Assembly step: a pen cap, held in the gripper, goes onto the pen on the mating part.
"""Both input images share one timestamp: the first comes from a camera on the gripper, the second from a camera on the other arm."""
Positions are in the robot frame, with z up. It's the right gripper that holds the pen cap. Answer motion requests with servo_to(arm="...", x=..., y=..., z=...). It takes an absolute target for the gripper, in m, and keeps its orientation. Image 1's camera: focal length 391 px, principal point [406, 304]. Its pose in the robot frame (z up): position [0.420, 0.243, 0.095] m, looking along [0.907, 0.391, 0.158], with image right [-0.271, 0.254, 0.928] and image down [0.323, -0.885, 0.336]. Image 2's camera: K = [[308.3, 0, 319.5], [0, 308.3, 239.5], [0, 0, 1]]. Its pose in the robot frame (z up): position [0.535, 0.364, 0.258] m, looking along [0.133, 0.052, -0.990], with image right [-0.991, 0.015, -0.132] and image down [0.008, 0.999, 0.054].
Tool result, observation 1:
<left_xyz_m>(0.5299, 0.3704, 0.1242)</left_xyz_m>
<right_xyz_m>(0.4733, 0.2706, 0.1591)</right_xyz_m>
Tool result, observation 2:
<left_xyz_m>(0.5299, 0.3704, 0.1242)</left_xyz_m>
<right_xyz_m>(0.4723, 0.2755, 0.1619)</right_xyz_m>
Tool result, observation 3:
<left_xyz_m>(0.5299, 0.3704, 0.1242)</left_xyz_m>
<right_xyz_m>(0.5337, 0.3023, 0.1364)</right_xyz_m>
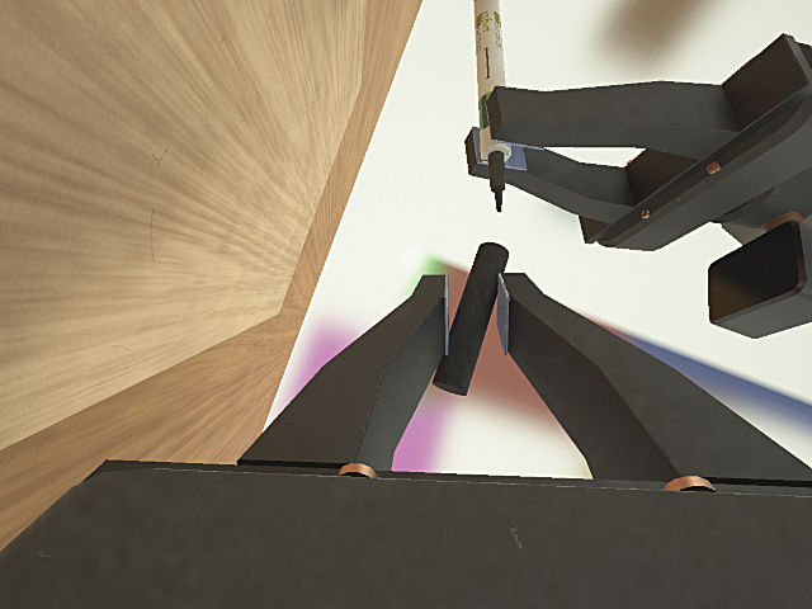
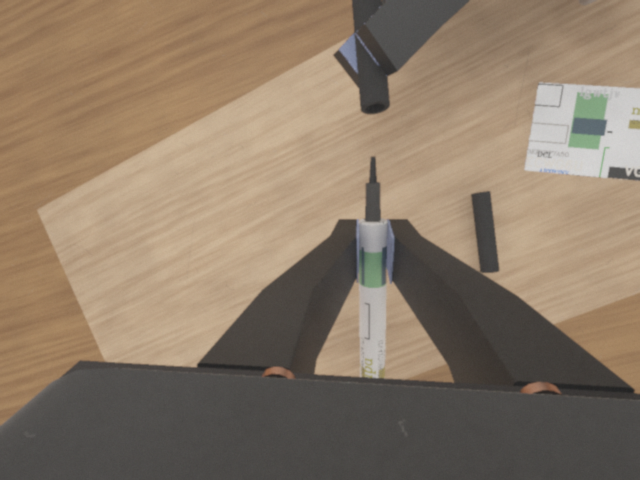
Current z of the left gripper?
0.1242
